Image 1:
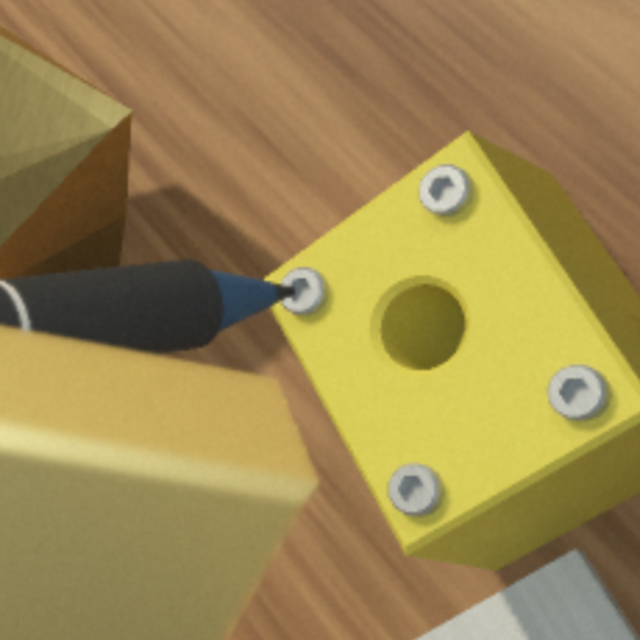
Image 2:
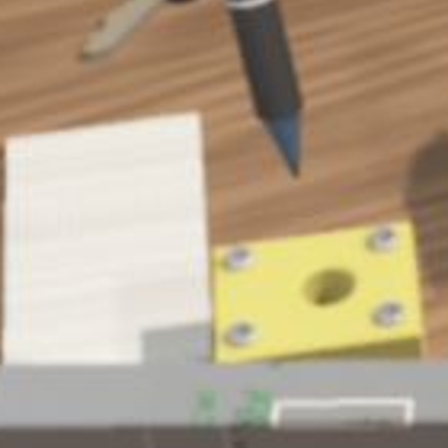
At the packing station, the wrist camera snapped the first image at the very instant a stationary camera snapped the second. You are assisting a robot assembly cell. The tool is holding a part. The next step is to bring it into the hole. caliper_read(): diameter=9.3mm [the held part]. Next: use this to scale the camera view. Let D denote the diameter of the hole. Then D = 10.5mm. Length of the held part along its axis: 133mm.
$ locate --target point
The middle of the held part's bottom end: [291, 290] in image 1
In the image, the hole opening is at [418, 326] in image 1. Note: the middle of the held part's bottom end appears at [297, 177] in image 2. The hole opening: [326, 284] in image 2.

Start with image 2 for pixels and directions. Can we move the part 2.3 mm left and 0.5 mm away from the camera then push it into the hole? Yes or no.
No. That move goes the wrong way. Tilt the part's rear end 4.2° right and 19.7° toward the camera, pivoting on its leading end. Move the part 2.3 mm right and 0.5 mm away from the camera. Then slide it straight in.
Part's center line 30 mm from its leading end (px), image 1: [69, 319]
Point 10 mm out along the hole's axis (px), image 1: [375, 311]
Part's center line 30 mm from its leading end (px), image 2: [261, 37]
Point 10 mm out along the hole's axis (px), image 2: [321, 249]
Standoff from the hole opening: 30.7 mm
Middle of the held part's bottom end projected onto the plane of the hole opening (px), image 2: [315, 288]
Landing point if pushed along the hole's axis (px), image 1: [432, 338]
